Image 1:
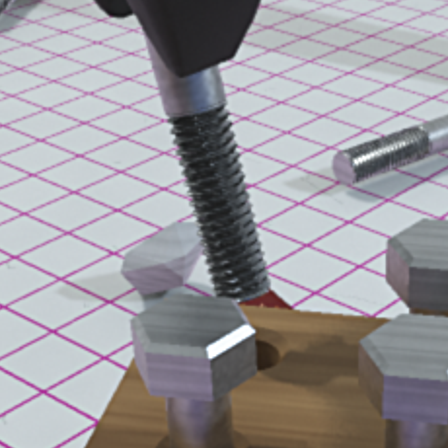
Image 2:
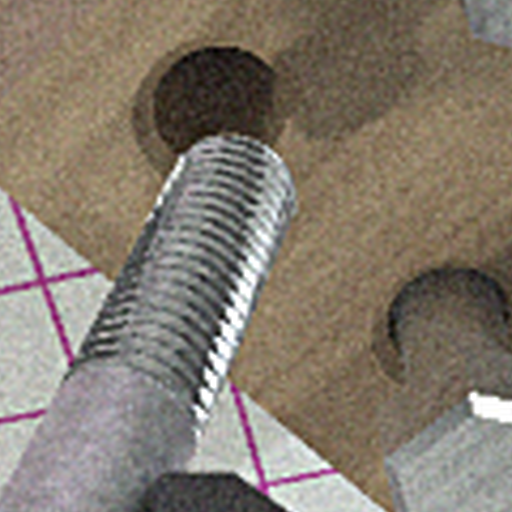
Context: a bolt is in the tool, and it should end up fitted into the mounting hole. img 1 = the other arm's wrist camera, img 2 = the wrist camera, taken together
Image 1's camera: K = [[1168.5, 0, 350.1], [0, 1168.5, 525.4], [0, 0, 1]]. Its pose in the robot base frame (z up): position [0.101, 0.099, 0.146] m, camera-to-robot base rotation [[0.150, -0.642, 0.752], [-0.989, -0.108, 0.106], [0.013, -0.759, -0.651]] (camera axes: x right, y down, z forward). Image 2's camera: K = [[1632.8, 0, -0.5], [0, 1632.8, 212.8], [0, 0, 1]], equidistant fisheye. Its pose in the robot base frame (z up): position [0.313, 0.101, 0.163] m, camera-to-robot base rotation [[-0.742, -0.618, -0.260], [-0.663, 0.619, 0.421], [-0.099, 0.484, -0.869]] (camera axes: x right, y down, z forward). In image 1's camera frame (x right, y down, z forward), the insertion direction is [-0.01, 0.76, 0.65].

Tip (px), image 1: [243, 293]
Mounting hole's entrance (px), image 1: [246, 348]
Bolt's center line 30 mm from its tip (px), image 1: [195, 106]
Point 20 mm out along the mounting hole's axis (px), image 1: [240, 241]
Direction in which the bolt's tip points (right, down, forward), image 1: [0.20, 0.85, 0.50]
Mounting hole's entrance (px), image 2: [220, 117]
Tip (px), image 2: [236, 186]
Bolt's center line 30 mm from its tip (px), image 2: [123, 427]
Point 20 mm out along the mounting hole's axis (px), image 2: [226, 235]
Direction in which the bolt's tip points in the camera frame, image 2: [0.35, -0.52, 0.78]
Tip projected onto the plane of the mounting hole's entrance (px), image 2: [232, 123]
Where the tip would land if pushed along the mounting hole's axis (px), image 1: [246, 352]

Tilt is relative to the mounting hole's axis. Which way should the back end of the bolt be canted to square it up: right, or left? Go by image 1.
It should be canted right.

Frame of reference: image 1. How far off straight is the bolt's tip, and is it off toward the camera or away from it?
11°, toward the camera

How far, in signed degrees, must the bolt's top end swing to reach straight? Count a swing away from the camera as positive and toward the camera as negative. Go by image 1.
-11°

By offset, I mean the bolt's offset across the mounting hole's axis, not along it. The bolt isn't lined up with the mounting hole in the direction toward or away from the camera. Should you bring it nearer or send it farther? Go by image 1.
Farther
